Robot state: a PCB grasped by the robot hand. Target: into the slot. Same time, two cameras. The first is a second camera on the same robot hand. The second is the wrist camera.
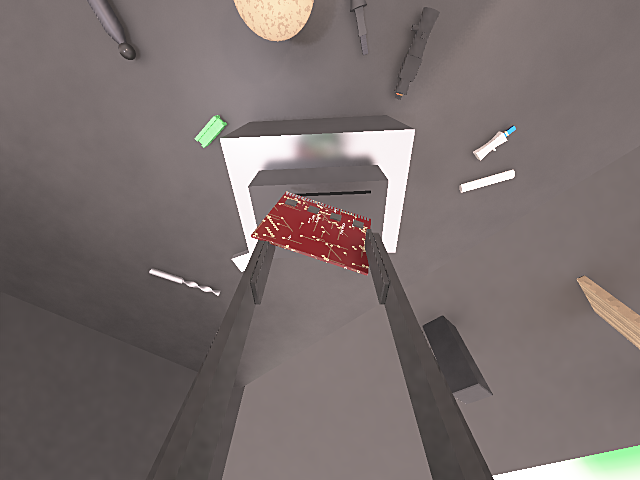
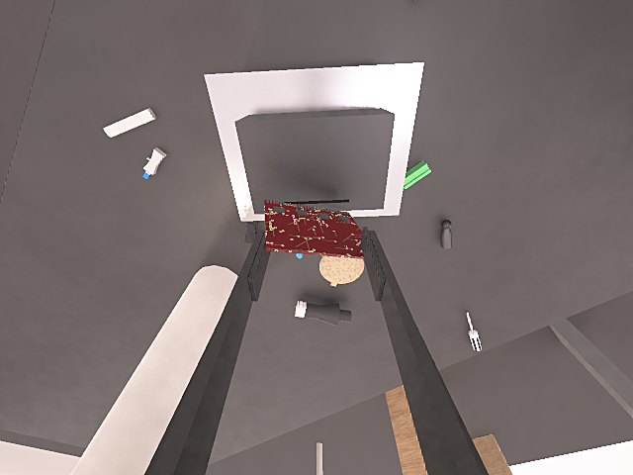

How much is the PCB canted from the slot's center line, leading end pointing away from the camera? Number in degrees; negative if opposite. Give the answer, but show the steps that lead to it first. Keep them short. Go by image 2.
Leading end at (308, 207)
50 mm back along its center line: (325, 251)
If it were straight, that would be at (305, 253)
The difference has a component of 2.2 px nearer to the camera
At about 1.66 px/mm, that's 2.2 / 1.66 = 1.3 mm
Its back end leans asin(1.3 / 50) = 1° that way, so its leading end points further from the camera
So: +1

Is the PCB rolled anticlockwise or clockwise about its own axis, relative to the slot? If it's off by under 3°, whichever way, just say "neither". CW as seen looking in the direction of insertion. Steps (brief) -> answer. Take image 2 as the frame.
Across its leading end, its midline runs from (265, 200) to (346, 212)
Matched to the slot, that would run from (265, 212) to (348, 201)
So it's rolled about 17° clockwise
So: clockwise

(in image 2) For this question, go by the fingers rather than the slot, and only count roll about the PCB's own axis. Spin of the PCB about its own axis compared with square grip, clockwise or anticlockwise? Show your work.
Across its leading end, its midline runs from (265, 200) to (346, 212)
Square in the fingers, that would run from (265, 210) to (348, 203)
So it's rolled about 14° clockwise
So: clockwise

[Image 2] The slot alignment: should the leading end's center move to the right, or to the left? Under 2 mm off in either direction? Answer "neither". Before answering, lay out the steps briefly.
Leading end at (308, 207), slot at (308, 202)
Gap along the axis ≈ 13.3 mm
Pushed straight in, it lands at (308, 198)
Its miss has a component of 0.4 px to the right
Scale that way ≈ 1.41 px/mm
Offset = 0.4 / 1.41 = 0.3 mm
So: neither

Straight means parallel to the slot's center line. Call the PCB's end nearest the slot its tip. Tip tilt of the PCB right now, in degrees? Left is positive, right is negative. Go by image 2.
+11°

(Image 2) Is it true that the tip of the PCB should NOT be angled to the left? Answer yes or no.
yes

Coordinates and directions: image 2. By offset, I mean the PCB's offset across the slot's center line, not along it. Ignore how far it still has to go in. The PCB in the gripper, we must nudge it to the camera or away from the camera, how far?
Away from the camera, 2.9 mm.

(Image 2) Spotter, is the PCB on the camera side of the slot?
Yes

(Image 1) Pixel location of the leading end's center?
(328, 206)

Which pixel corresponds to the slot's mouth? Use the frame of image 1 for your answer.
(328, 193)

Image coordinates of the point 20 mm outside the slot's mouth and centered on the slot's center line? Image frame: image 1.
(329, 206)

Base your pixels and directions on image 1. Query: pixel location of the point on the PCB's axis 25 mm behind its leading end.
(320, 225)

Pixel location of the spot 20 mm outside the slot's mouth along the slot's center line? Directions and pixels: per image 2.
(307, 215)

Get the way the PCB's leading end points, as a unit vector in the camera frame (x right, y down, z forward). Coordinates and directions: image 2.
[-0.20, -0.53, 0.82]

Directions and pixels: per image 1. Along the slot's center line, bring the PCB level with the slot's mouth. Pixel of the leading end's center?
(327, 197)
